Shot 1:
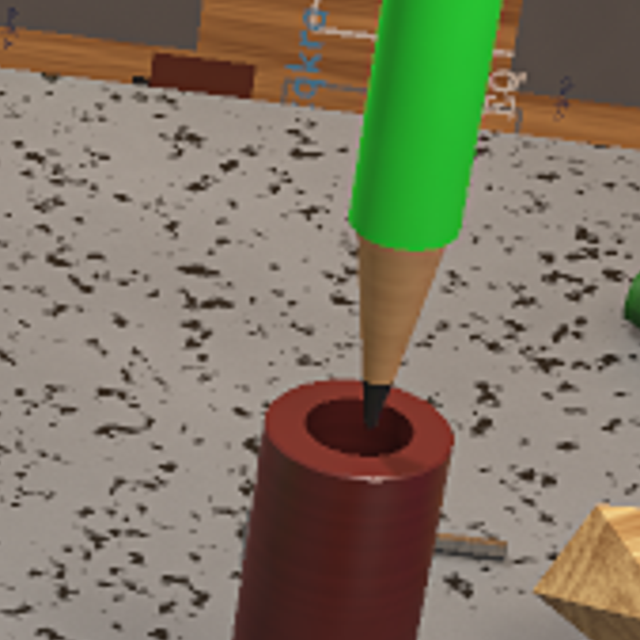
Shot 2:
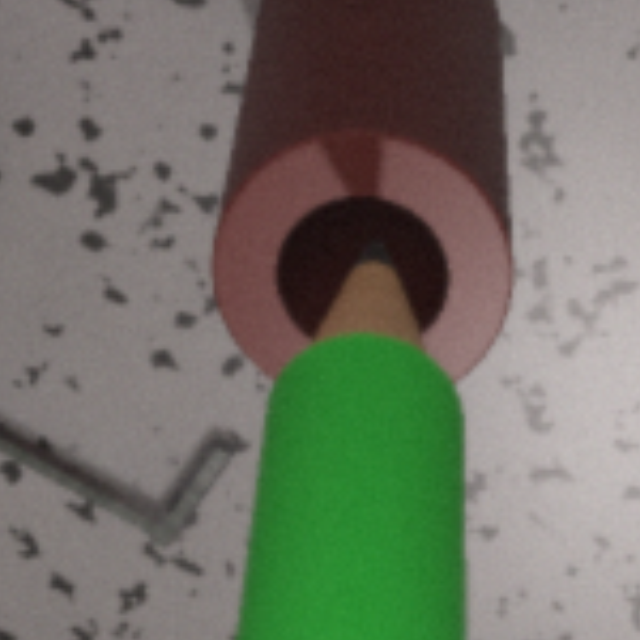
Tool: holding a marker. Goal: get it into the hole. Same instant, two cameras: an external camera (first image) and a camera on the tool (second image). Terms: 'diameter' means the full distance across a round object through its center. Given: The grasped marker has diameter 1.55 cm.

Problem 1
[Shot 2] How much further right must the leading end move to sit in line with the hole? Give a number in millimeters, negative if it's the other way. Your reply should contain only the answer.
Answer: -1.0

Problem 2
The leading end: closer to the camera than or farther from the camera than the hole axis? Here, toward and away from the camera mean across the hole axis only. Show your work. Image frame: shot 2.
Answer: Shot 2: leading end at [375, 247], hole at [362, 278]
Shot 1: leading end at [370, 426], hole at [359, 427]
Let g be the gap along the axis, d the offset away from shot 2's camera, and s the offset to the right in shot 2
s ≈ 1.0 mm
In shot 2 it looks -2.7 mm out along the axis: 0.43 g + 0.9 d = -2.7
In shot 1 it looks 0.4 mm out along the axis: 0.86 g + 0.43 d - 0.27 s = 0.4
Solving: g = 3.0 mm, d = -4.4 mm
Answer: closer
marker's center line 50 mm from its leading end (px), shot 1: [424, 102]
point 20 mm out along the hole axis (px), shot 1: [380, 304]
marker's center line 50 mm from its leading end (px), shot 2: [357, 545]
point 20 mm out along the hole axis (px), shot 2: [355, 381]
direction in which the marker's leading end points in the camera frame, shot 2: [-0.02, -0.61, 0.79]
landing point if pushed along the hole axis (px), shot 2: [376, 233]
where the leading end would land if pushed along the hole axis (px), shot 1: [367, 443]

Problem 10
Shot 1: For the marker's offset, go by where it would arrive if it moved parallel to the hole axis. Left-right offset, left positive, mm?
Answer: -1.5 mm

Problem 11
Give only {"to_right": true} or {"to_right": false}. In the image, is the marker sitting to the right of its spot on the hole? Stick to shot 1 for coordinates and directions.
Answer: {"to_right": true}
